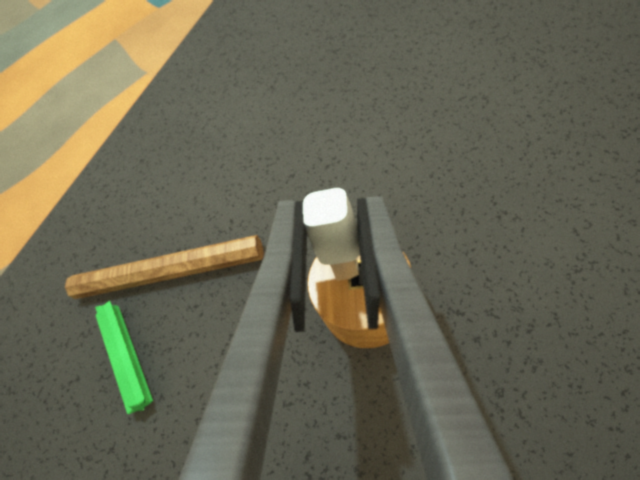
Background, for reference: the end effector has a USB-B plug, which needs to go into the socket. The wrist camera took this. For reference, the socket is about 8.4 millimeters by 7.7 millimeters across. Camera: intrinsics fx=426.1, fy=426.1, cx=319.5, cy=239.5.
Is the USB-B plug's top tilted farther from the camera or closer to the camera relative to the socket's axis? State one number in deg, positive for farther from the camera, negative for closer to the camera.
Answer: 11

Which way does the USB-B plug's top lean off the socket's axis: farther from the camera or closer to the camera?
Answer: farther

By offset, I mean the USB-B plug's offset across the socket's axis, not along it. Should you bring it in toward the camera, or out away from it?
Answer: In toward the camera

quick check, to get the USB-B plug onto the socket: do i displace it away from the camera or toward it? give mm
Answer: toward the camera, 2 mm

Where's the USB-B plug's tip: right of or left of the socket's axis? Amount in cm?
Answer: 0.4 cm left

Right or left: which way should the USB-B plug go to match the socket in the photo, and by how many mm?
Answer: Right, 4 mm
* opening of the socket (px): (362, 274)
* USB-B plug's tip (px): (347, 269)
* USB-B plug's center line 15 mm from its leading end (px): (336, 240)
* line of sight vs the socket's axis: 25°
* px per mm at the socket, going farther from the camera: 2.8
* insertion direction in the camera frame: [0.22, 0.48, 0.85]
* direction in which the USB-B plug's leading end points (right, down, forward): [0.25, 0.63, 0.74]
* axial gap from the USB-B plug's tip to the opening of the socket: 0.2 cm
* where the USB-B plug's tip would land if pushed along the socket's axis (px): (348, 271)
